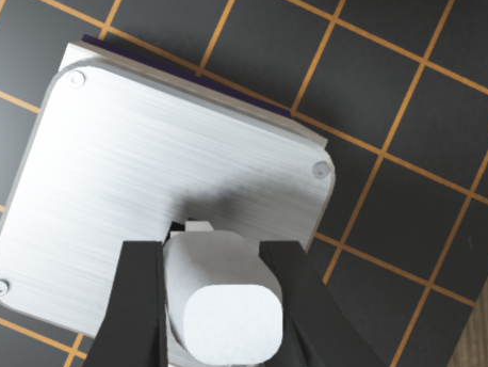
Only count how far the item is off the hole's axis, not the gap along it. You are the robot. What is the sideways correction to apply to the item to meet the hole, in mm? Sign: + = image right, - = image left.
-1.0 mm
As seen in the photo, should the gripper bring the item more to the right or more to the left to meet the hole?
It should bring it more to the left.
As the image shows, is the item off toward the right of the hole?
Yes
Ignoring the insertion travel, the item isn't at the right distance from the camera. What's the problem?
It's too close to the camera.
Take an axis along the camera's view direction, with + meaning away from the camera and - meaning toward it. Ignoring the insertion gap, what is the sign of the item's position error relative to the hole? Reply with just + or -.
-
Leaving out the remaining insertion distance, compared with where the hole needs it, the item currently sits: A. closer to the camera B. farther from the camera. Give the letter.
A
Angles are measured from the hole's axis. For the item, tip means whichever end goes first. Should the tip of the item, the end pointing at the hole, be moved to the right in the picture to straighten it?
Yes
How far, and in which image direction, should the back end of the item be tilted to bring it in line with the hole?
2° to the left
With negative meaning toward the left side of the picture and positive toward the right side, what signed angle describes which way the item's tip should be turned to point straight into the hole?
+2°
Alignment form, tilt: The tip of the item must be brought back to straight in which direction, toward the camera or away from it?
The tip must be brought back 6° toward the camera.
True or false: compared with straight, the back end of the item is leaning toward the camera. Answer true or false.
true
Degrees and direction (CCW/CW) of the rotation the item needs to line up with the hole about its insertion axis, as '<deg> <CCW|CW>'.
20 CW
